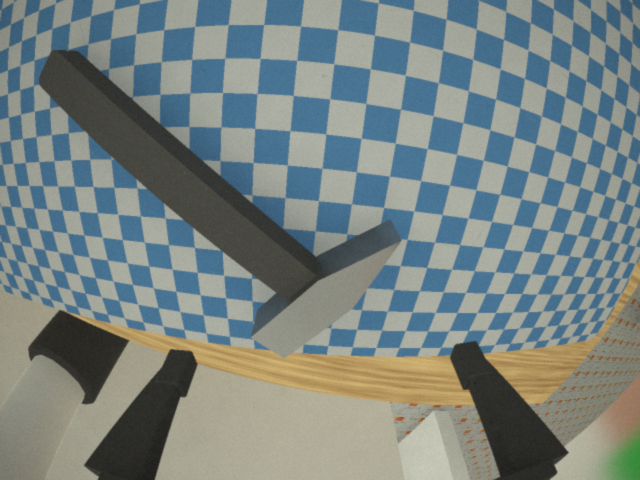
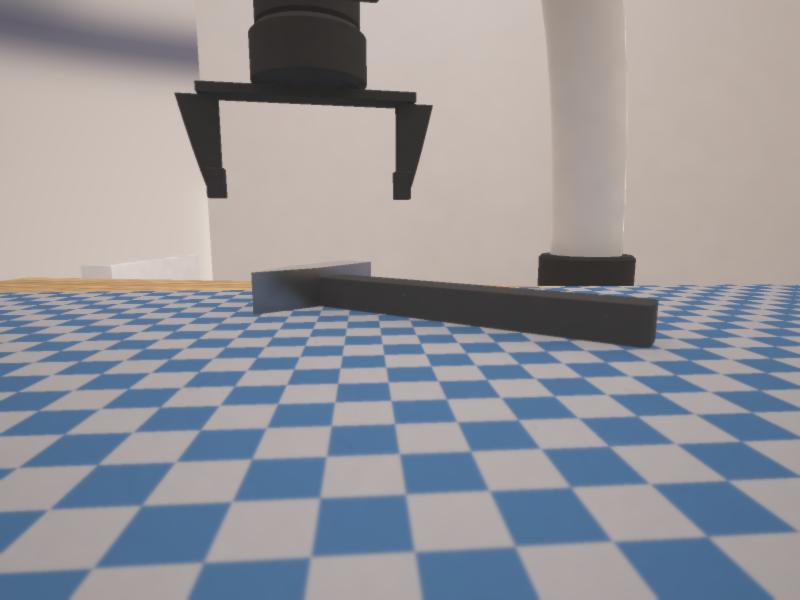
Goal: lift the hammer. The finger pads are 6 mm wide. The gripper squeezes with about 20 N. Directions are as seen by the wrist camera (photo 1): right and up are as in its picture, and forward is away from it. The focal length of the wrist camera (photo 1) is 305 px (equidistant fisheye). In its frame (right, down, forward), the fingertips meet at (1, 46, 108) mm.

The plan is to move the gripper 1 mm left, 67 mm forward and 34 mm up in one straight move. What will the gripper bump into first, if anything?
The table

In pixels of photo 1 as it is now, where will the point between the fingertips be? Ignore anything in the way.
(321, 260)

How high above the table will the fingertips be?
-9 mm

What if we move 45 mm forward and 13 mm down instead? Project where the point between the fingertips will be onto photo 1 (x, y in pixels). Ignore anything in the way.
(322, 351)

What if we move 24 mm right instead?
(387, 359)

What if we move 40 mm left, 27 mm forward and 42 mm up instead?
(235, 248)

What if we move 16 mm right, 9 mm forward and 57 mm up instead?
(364, 209)

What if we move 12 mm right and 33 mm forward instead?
(346, 334)

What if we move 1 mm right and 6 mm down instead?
(325, 374)
